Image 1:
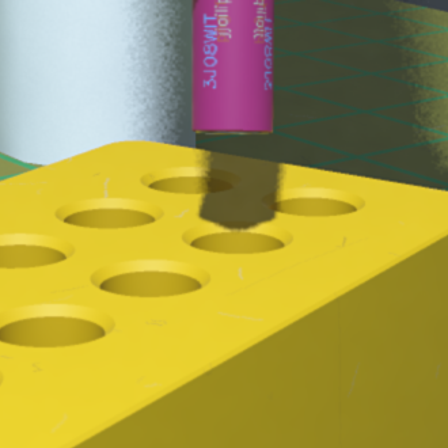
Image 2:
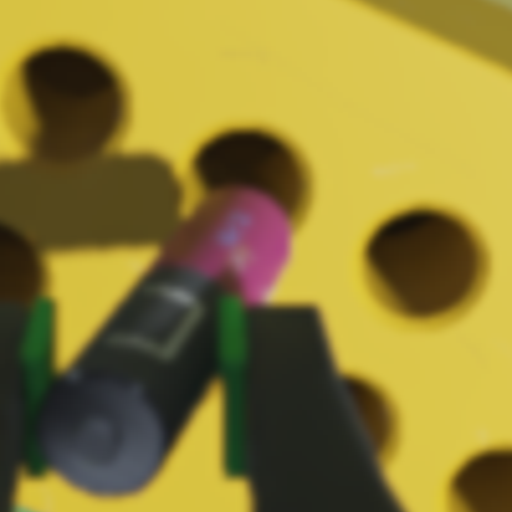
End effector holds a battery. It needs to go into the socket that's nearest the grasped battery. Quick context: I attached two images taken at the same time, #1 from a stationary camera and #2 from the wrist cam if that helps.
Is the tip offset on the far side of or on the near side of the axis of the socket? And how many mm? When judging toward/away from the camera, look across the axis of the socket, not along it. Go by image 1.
far side, 0.8 mm
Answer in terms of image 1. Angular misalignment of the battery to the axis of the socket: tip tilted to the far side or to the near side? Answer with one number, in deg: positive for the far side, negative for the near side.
-15
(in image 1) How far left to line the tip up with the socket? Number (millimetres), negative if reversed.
-0.7
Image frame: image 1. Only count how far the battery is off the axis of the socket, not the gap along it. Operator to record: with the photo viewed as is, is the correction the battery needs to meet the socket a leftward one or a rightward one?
Rightward
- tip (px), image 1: (232, 133)
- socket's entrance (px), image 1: (237, 237)
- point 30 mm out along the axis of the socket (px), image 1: (238, 10)
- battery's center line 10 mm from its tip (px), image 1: (232, 55)
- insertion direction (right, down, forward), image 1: [-0.04, 0.94, 0.34]
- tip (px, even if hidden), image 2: (239, 238)
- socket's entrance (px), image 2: (243, 188)
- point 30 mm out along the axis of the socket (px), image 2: (251, 288)
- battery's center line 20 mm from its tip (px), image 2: (185, 316)
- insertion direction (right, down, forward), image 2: [-0.01, -0.31, 0.95]
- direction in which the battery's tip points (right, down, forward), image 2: [0.25, -0.32, 0.91]
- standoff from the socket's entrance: 13.8 mm
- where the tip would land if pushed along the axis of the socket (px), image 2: (236, 196)
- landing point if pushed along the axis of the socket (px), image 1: (232, 235)
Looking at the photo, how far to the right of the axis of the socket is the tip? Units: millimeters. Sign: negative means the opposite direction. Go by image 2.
-0.8
